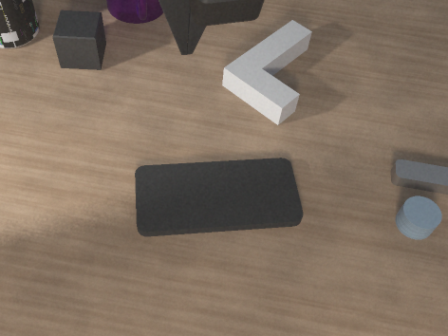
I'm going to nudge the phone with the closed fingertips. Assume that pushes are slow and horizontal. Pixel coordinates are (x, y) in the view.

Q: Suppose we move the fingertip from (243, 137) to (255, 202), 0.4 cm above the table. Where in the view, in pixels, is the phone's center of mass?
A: (217, 195)

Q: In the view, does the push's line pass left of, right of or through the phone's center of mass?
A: Right of it

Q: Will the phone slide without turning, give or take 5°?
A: No
